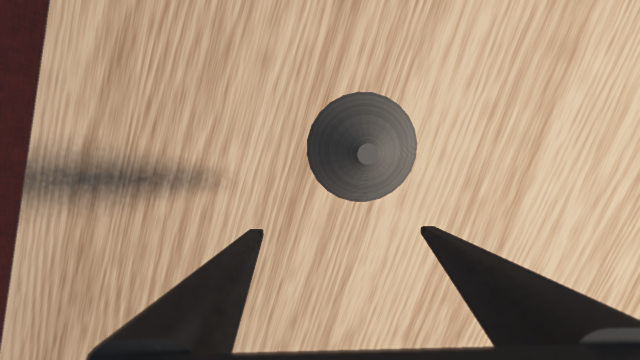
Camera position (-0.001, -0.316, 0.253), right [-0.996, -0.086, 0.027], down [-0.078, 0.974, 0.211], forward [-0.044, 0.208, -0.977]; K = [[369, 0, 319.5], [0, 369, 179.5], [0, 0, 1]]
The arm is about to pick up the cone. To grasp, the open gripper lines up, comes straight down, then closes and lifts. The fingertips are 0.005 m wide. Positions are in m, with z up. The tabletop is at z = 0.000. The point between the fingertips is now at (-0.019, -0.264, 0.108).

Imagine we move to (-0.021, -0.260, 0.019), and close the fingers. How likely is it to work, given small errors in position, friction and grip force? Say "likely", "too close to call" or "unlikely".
unlikely
